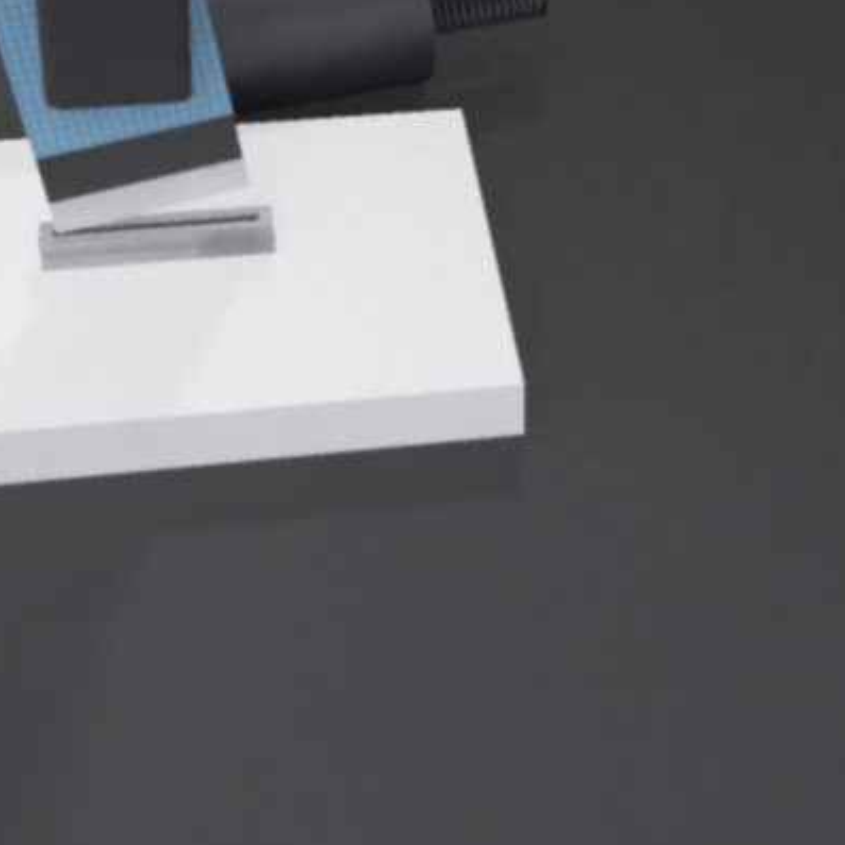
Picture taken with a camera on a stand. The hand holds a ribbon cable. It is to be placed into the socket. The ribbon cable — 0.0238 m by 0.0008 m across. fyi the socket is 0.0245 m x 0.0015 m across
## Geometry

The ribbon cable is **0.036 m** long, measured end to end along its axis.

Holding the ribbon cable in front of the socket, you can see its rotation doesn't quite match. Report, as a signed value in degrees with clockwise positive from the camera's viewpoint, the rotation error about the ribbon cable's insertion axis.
-7.3 degrees

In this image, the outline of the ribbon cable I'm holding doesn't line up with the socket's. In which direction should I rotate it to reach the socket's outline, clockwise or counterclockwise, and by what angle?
Clockwise, 7.3°.

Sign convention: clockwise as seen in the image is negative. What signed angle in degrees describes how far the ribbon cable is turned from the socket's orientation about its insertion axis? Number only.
7.3

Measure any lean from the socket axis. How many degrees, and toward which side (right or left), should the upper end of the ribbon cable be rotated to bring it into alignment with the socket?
6.6° to the right

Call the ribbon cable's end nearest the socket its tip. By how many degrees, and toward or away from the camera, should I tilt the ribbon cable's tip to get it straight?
6.0 degrees, away from the camera.

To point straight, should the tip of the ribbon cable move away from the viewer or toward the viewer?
away

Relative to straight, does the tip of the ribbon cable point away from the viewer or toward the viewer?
toward
